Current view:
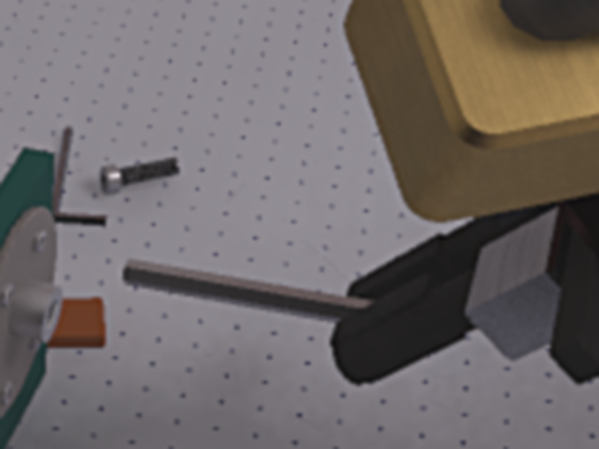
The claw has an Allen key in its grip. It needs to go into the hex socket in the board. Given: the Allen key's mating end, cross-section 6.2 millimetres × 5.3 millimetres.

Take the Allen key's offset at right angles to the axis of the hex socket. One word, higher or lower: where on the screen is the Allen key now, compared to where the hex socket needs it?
higher
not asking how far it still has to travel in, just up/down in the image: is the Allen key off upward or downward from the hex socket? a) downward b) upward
b
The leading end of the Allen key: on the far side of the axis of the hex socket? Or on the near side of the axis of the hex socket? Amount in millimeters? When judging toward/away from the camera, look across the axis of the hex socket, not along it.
Can't tell exactly from this view: somewhere between 0.0 mm and 12.0 mm to the far side. I'd look again from closer, or from another side.
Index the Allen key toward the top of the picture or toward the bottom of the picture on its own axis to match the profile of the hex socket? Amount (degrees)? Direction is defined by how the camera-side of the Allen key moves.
Can't tell exactly from this view: probably between 22.0 deg up and 25.0 deg down. A closer look or another angle would help.
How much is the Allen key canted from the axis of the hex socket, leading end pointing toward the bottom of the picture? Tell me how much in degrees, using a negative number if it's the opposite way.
3.0
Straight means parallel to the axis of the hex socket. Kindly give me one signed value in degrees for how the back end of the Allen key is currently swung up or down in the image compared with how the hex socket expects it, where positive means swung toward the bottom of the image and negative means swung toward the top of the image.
-3.0°
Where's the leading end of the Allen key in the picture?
(125, 271)
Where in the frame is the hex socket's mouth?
(52, 314)
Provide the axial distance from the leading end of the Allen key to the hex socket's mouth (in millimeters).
13.2 mm
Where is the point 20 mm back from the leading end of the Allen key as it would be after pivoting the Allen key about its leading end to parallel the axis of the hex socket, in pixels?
(210, 291)
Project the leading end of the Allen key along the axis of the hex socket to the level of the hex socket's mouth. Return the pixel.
(71, 258)
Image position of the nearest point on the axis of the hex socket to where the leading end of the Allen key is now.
(106, 328)
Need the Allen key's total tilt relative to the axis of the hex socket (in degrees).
4.8 deg
